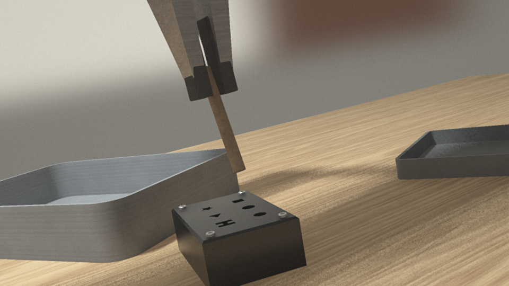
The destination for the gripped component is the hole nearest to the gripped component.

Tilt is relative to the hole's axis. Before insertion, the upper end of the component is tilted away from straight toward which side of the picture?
Left
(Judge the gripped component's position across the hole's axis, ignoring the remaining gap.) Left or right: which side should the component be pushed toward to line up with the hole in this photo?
right
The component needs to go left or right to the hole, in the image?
Right
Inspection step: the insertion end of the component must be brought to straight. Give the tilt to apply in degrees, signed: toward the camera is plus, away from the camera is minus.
-19°
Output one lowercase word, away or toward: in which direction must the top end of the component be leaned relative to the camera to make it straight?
toward
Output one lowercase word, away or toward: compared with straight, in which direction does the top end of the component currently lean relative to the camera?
away
